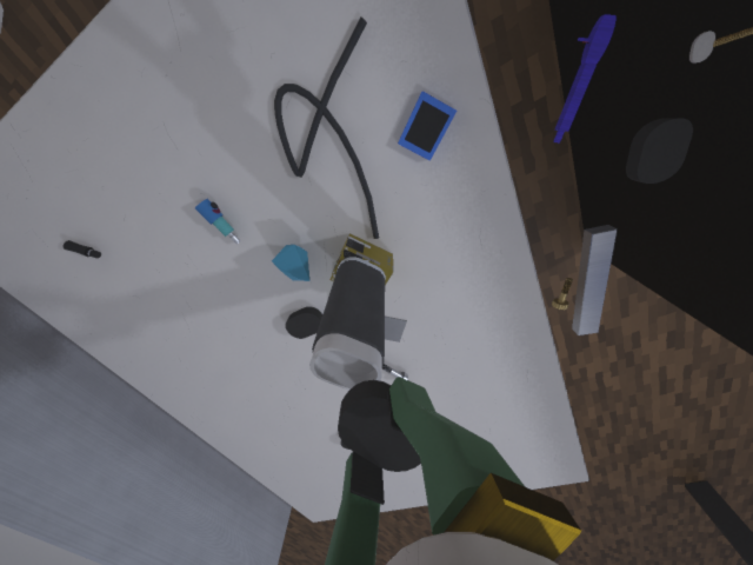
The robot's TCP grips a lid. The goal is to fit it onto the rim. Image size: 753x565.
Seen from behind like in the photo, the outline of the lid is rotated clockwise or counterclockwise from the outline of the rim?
clockwise
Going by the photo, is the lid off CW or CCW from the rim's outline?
It's off 11° CW.
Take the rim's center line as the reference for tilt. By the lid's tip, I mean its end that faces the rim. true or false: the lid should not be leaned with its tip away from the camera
true
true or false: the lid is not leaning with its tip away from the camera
false
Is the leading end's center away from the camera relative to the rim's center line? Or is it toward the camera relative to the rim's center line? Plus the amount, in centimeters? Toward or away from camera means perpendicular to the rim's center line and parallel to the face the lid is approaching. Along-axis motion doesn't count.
0.03 cm away
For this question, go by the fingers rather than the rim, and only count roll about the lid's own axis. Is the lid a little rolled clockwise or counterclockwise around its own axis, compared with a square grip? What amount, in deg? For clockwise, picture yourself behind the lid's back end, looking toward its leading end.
11 degrees clockwise
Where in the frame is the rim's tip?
(345, 371)
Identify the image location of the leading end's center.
(384, 415)
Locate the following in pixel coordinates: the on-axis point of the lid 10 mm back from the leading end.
(385, 431)
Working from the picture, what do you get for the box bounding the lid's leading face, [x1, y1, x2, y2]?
[340, 380, 427, 448]
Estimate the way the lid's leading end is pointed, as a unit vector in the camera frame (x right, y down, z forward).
[0.01, -0.27, 0.96]
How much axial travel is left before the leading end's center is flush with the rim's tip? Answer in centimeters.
2.56 cm
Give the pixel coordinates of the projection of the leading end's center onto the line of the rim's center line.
(339, 411)
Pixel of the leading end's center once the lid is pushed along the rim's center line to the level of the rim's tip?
(384, 375)
